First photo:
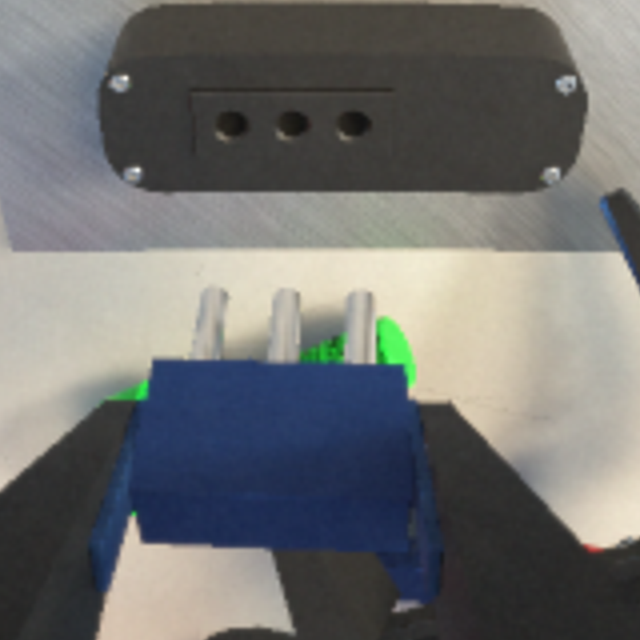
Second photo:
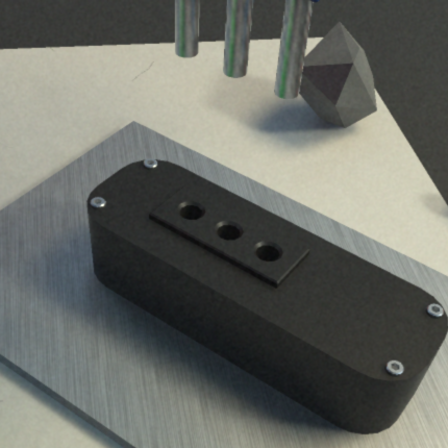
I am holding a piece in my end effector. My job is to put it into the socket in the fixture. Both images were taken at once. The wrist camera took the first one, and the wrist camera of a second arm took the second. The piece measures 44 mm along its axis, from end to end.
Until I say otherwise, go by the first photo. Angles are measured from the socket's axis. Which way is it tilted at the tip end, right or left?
right
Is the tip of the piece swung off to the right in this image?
Yes.
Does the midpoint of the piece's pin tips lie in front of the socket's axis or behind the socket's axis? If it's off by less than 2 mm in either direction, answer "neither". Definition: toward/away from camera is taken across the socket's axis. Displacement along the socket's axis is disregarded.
Behind
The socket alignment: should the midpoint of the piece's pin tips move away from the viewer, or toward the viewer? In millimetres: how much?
Toward, 4.8 mm
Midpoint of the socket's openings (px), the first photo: [292, 126]
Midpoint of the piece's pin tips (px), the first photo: [287, 298]
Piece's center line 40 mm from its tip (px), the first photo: [272, 498]
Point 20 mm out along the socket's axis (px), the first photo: [289, 186]
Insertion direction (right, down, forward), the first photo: [0.00, -0.67, 0.74]
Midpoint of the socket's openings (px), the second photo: [228, 230]
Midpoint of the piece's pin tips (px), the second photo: [235, 71]
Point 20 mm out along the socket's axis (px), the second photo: [236, 163]
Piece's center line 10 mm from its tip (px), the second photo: [238, 19]
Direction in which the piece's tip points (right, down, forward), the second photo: [-0.04, 0.61, 0.79]
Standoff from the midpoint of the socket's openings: 44.2 mm
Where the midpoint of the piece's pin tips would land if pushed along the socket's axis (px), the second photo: [218, 240]
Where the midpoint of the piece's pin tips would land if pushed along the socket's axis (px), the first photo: [292, 146]
